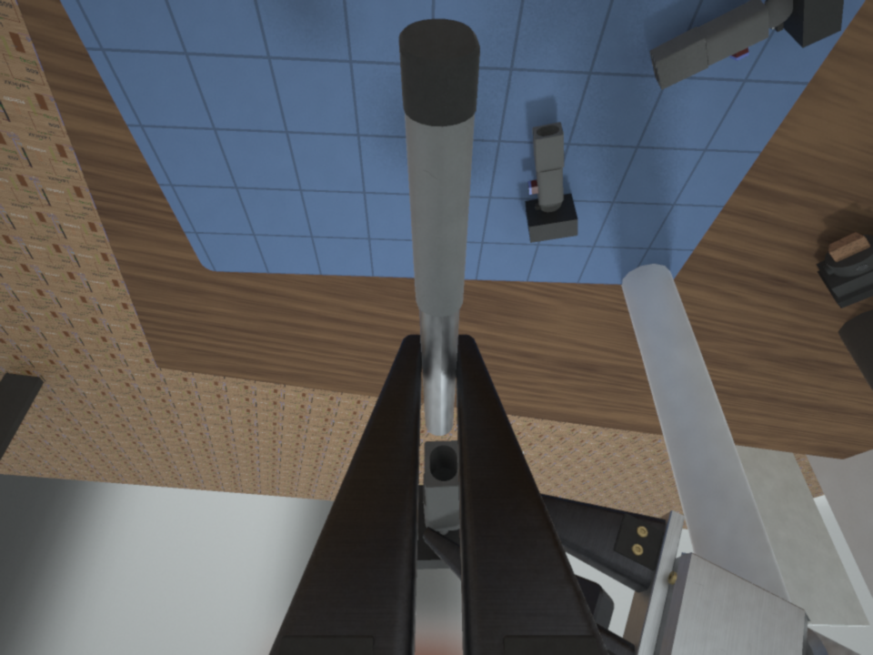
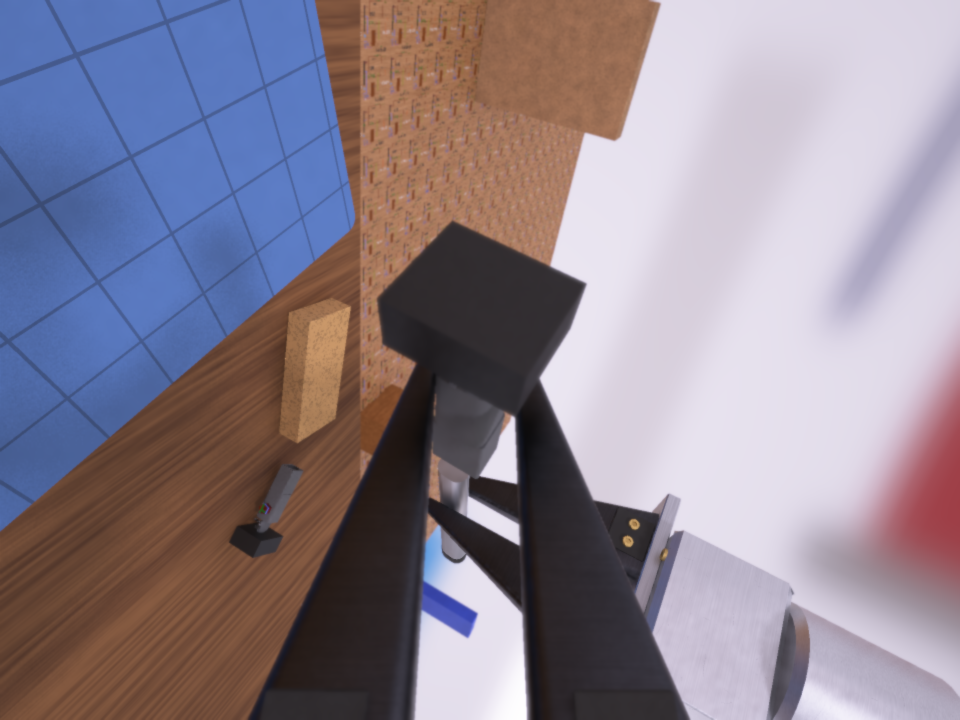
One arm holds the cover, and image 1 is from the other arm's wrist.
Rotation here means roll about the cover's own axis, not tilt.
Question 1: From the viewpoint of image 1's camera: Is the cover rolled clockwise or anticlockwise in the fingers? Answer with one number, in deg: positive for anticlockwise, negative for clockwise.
30.2
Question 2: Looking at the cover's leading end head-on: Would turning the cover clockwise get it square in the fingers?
Yes
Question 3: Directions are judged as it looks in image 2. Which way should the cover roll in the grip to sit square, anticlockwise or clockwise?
Anticlockwise
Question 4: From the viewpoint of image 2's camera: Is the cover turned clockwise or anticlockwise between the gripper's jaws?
Clockwise
